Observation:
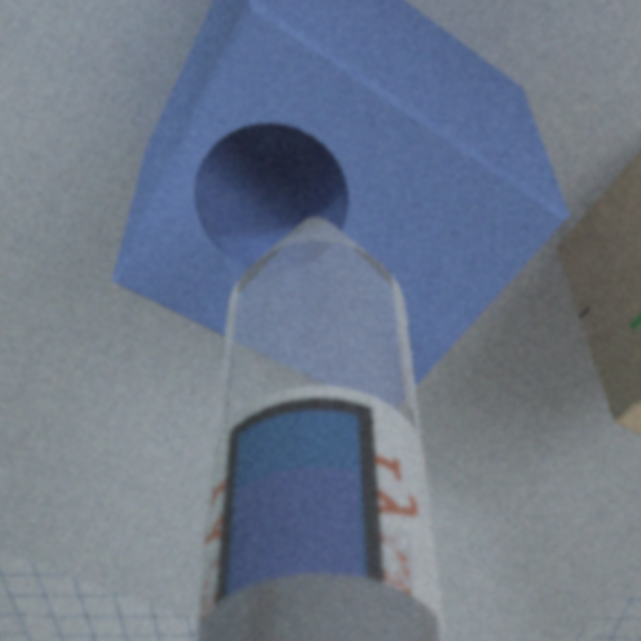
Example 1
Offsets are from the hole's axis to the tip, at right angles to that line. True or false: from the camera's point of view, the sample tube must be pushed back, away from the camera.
True
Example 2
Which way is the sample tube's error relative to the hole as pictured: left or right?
Right
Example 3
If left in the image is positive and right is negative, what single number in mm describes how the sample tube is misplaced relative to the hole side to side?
-8.4 mm
